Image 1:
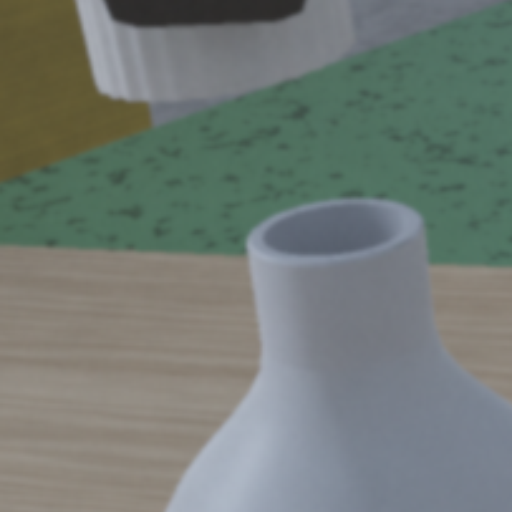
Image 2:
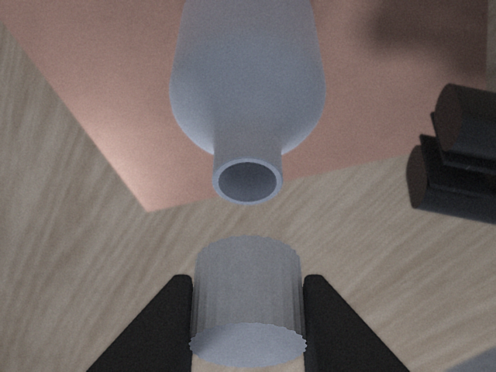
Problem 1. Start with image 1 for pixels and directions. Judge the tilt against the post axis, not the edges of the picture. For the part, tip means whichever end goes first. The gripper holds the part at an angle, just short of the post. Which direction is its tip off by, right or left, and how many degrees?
Right, 3 degrees

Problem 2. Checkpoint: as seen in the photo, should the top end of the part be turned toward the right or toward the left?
right

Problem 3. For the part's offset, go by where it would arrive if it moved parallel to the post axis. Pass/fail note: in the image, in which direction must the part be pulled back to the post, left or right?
Right

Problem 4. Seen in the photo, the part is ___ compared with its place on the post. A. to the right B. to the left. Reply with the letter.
B

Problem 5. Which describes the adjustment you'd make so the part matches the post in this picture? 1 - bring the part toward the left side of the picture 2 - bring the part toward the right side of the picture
2
